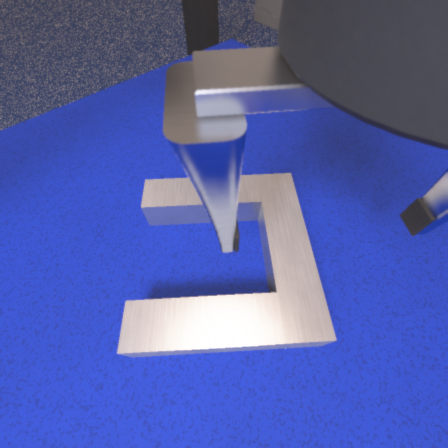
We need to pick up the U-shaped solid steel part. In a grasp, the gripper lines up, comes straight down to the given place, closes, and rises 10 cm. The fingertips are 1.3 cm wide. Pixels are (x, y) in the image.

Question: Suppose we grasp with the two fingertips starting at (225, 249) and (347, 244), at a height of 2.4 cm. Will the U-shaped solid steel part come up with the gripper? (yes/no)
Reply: no
